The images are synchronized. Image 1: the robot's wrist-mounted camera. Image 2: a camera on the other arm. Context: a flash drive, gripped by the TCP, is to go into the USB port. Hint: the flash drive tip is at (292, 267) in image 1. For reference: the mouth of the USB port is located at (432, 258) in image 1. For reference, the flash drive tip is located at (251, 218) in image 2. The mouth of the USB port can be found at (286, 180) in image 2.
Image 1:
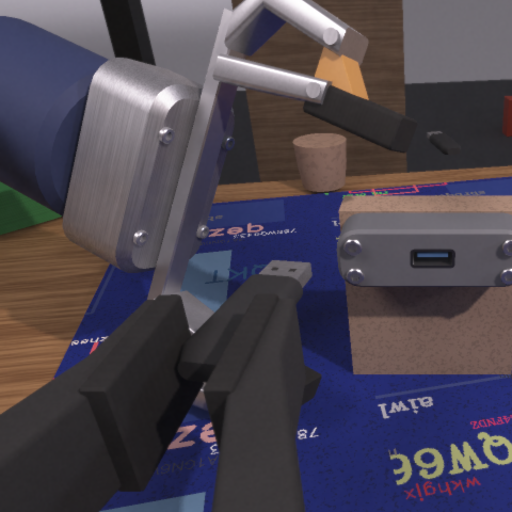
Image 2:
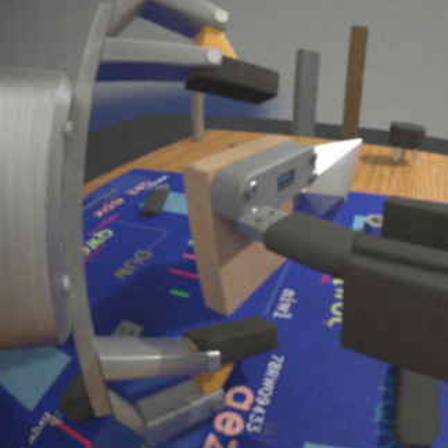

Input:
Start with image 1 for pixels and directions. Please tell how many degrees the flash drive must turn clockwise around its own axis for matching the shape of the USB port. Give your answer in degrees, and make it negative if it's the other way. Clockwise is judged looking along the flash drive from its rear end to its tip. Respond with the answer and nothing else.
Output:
0

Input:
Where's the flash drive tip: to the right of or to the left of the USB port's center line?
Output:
left

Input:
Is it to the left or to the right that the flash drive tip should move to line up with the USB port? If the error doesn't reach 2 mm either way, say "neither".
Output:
right

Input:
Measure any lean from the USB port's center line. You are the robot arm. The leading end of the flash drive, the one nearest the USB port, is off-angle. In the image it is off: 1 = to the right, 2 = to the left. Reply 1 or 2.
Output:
1
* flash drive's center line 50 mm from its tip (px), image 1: (205, 366)
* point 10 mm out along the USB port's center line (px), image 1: (432, 274)
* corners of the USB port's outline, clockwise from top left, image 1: (412, 251), (452, 251), (452, 265), (413, 265)
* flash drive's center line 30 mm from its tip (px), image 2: (338, 250)
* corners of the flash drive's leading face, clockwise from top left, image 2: (236, 219), (265, 204), (266, 218), (237, 233)
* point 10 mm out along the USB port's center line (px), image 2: (307, 184)
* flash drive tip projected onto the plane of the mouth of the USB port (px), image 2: (219, 209)
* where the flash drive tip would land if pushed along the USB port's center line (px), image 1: (300, 248)
